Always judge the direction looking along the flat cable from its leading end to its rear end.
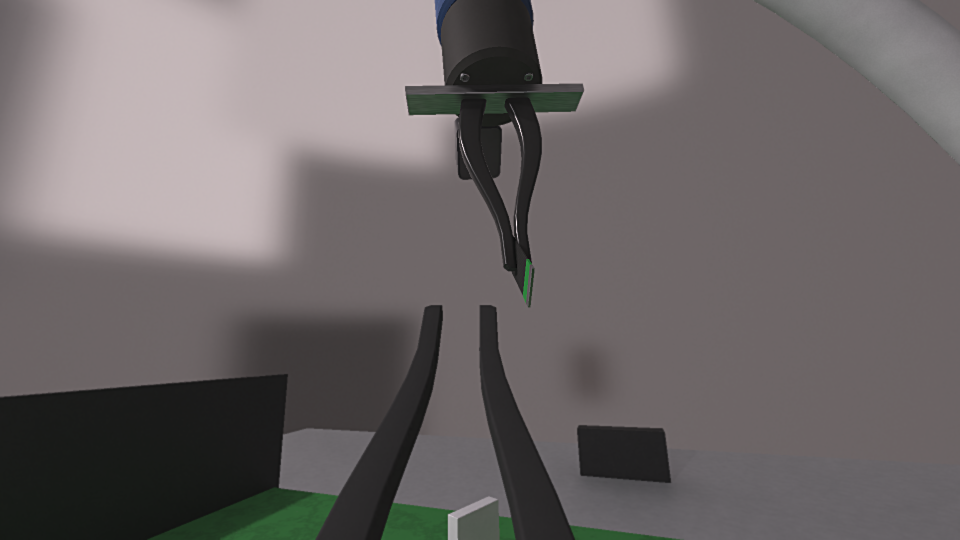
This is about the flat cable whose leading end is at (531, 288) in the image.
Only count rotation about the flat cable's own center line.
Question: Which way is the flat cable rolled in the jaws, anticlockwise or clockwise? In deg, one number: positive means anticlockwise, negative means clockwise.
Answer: -3.8
